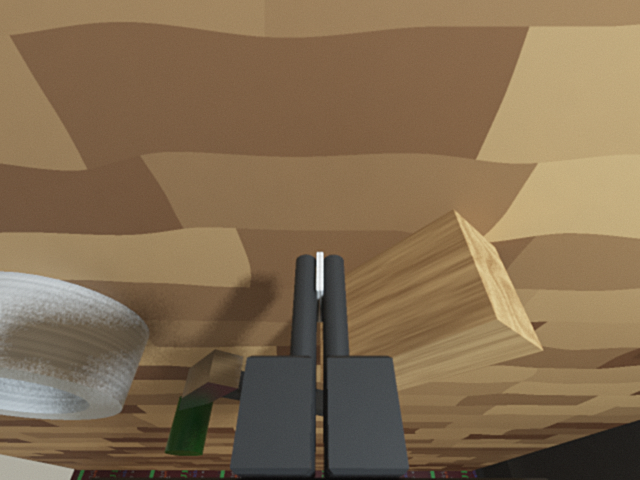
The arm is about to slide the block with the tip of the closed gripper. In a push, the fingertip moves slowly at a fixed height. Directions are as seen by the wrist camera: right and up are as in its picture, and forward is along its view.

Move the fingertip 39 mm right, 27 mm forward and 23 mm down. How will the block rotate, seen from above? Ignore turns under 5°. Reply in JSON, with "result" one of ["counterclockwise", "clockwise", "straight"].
{"result": "straight"}
